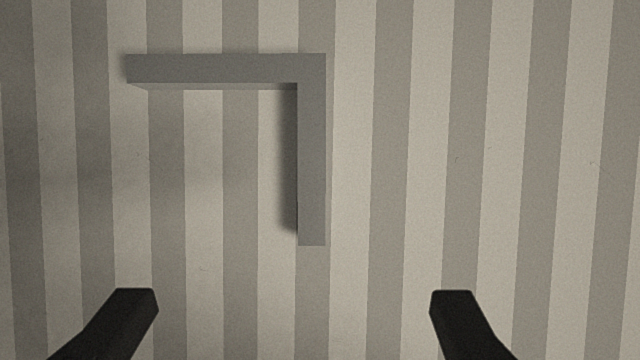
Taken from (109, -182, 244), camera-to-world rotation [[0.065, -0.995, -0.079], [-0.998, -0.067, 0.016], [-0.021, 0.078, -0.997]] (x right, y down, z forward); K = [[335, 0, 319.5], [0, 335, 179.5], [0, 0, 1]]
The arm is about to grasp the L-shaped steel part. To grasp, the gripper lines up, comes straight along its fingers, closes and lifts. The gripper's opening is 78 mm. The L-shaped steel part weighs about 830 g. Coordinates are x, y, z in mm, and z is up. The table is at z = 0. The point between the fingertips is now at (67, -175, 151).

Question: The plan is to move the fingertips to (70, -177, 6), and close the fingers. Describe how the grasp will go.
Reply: It swings in the fingers, since they grip too far from its center of mass.

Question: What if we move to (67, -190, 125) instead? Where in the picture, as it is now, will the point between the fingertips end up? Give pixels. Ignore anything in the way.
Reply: (339, 272)

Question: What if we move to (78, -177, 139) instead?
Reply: (303, 249)

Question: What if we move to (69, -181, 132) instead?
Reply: (316, 271)

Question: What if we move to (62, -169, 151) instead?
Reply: (268, 316)

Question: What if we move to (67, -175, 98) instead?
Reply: (304, 248)

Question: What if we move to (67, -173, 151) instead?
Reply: (285, 300)

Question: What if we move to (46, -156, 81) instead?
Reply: (265, 276)
